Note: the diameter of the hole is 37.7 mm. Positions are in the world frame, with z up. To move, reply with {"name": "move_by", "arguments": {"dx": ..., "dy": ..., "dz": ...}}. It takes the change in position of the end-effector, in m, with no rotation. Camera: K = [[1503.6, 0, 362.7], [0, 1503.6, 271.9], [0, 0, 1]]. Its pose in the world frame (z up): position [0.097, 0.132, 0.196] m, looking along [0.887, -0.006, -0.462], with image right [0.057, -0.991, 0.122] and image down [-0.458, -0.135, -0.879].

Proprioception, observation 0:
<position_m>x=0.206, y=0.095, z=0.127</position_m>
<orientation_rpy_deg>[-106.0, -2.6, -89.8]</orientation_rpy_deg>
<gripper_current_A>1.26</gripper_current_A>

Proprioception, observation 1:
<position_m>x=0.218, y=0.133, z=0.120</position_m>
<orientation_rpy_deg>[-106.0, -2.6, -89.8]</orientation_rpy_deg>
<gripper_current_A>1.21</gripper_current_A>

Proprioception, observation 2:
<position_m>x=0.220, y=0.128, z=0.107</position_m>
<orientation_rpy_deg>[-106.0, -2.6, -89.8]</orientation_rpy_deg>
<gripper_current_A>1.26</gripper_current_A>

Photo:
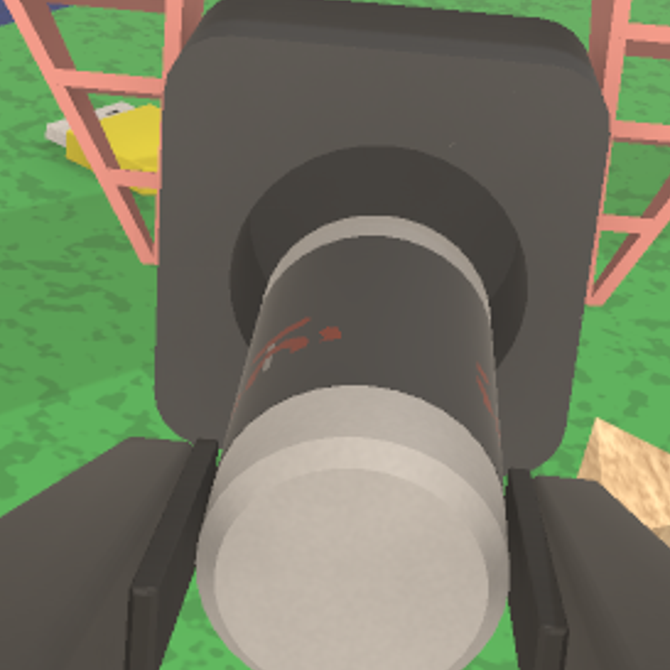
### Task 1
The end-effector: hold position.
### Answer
{"name": "move_by", "arguments": {"dx": 0.000, "dy": 0.000, "dz": 0.000}}
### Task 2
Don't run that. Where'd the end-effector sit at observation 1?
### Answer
x=0.218, y=0.133, z=0.120
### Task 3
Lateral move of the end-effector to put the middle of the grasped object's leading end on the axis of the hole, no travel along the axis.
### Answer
{"name": "move_by", "arguments": {"dx": 0.000, "dy": 0.000, "dz": 0.004}}
